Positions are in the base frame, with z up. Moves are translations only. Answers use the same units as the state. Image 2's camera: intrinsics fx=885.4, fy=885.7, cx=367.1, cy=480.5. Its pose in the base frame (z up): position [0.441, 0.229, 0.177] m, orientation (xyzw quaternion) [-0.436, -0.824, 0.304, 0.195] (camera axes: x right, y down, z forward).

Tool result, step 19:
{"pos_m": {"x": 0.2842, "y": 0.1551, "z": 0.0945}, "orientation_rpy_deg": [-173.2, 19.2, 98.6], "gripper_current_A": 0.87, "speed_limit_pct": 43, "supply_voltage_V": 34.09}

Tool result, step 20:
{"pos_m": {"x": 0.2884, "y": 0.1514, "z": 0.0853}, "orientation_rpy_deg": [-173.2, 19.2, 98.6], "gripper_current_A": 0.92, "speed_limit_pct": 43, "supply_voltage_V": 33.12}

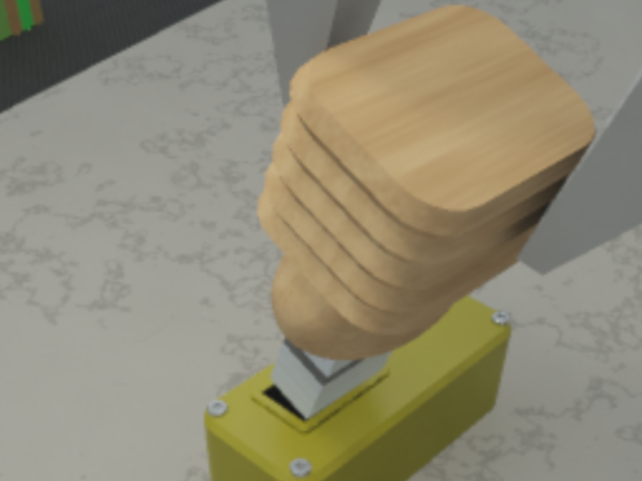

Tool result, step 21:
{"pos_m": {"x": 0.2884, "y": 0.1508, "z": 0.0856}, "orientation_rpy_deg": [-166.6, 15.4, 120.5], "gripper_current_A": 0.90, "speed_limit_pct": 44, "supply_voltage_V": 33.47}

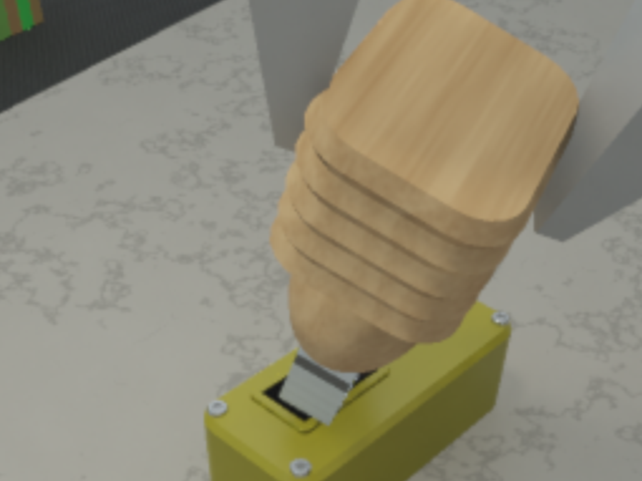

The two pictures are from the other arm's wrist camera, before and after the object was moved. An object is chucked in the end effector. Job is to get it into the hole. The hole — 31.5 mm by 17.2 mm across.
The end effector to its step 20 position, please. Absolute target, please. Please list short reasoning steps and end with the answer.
Now at {"x": 0.2884, "y": 0.1508, "z": 0.0856}
Move by {"x": 0.0000, "y": 0.0006, "z": -0.0003}
x: 0.2884 + 0.0000 = 0.2884
y: 0.1508 + 0.0006 = 0.1514
z: 0.0856 - 0.0003 = 0.0853
So: {"x": 0.2884, "y": 0.1514, "z": 0.0853}
